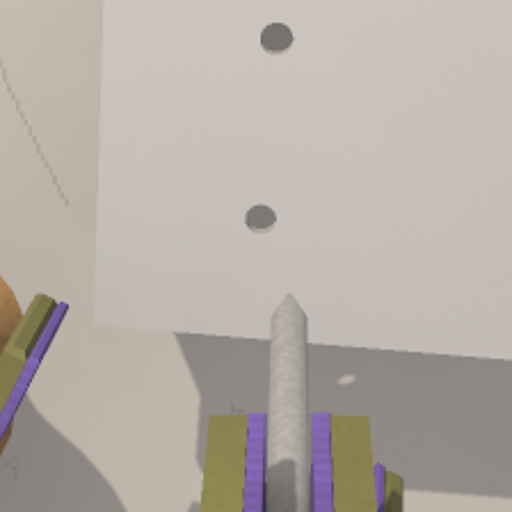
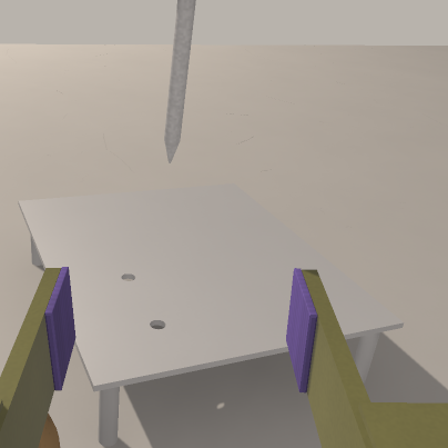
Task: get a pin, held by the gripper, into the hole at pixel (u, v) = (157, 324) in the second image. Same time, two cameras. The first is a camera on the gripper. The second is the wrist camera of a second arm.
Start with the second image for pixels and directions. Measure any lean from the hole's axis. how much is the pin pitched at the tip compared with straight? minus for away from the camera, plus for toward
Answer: -2°

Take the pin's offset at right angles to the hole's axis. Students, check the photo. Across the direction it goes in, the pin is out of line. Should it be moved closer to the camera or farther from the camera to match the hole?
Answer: Closer

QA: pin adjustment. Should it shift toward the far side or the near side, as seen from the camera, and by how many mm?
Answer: Near side, 8.9 mm
